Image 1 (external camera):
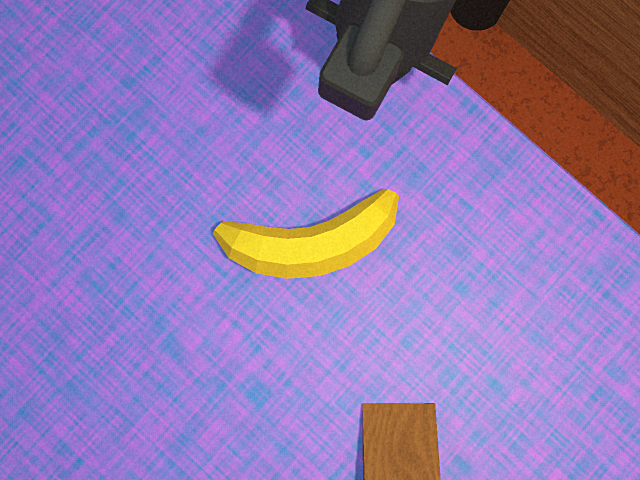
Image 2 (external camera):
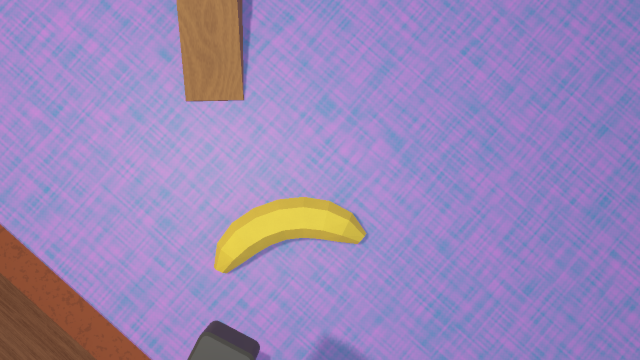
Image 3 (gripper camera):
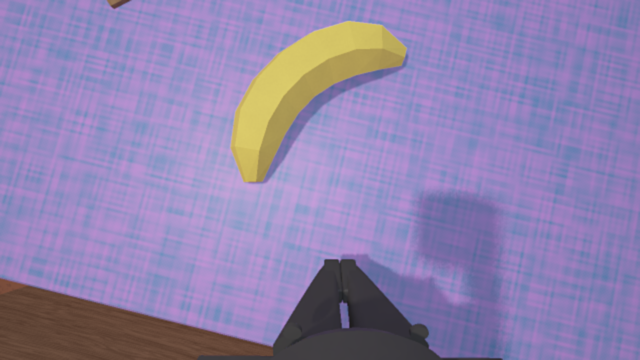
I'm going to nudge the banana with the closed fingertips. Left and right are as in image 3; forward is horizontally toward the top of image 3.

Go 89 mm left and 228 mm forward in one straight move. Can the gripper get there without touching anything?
No
